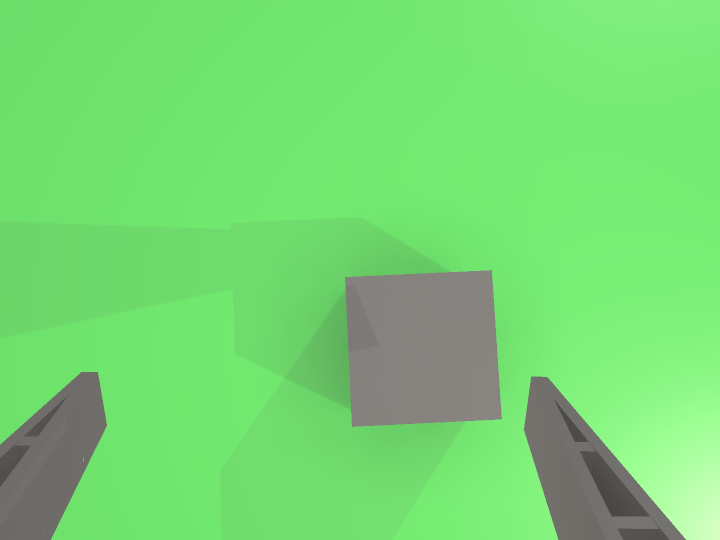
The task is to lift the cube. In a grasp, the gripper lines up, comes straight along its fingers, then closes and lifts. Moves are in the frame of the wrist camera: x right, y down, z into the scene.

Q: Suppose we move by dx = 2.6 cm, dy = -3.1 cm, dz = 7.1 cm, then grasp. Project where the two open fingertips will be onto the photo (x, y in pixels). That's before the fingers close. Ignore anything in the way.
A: [250, 273] and [551, 276]

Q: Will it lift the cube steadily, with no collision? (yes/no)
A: yes

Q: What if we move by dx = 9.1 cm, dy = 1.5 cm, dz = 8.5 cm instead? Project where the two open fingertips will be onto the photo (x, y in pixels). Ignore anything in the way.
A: [429, 396] and [714, 399]

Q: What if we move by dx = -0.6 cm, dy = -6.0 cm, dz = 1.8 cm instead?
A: [104, 170] and [489, 174]

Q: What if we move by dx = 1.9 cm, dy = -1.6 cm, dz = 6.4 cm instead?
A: [228, 317] and [537, 321]

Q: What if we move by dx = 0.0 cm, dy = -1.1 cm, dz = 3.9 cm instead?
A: [149, 338] and [496, 342]
